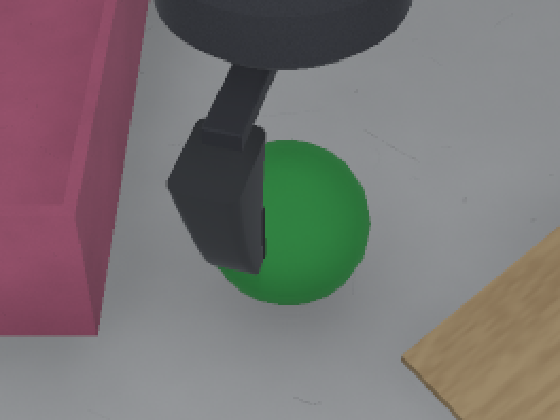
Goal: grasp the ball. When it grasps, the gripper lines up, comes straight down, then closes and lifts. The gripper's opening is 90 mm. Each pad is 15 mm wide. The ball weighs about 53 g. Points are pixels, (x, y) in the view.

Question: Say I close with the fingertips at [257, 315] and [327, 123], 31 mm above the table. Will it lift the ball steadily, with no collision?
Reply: Yes
